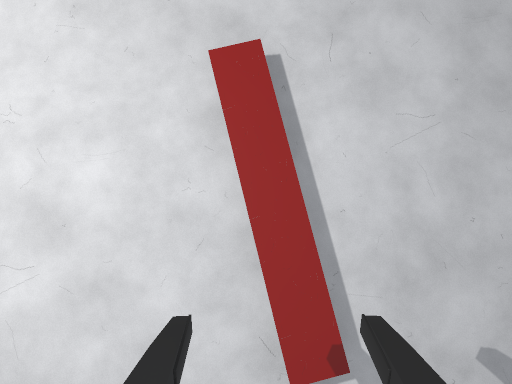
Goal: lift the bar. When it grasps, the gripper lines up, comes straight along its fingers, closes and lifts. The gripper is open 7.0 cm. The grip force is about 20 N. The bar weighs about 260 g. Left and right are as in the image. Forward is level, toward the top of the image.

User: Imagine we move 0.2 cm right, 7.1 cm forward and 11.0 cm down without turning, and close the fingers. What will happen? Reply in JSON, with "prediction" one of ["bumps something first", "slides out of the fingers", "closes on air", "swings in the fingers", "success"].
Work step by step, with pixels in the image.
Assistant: Open fingertips: (222, 190) and (313, 190)
Their height above the table: 2.0 cm
Way in: clear.
The fingers overlap it by 0.8 cm from their tips.
Width at the pads: 4.6 cm
Once gripped, the pads press on it about 15° from head-on.
Weight: about 260 g
Center of mass: (273, 202)
The pads can hold that.
Answer: {"prediction": "success"}

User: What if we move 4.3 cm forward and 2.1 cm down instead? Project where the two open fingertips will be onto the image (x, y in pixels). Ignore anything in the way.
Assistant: (202, 221) and (343, 221)

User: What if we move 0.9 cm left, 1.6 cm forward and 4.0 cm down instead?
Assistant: (189, 273) and (319, 273)

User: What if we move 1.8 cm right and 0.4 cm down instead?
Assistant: (235, 320) and (398, 320)

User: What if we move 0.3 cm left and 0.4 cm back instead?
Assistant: (183, 333) and (352, 333)
